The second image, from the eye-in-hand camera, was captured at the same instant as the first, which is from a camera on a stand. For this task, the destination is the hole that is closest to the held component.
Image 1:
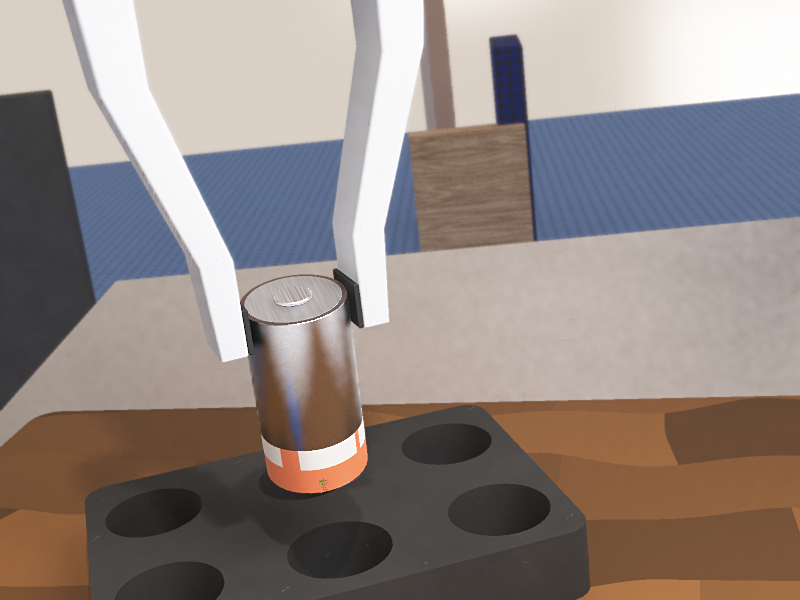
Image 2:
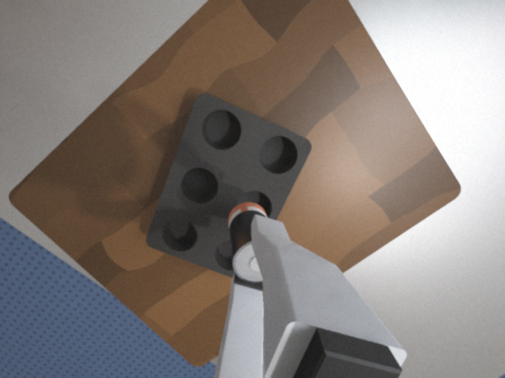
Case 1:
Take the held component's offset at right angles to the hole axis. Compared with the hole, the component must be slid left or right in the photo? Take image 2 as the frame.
Right
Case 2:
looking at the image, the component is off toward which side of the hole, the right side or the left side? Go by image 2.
the left side
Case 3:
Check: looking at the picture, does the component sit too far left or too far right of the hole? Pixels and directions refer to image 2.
Too far left
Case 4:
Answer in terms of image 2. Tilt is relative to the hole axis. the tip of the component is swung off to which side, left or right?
left
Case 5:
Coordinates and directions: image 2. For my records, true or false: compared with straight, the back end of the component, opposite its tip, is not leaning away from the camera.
False
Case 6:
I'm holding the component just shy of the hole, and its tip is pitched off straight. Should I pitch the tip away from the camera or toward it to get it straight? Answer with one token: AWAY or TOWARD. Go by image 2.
AWAY
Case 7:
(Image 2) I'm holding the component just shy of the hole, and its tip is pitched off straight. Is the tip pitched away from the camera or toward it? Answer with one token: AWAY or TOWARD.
TOWARD
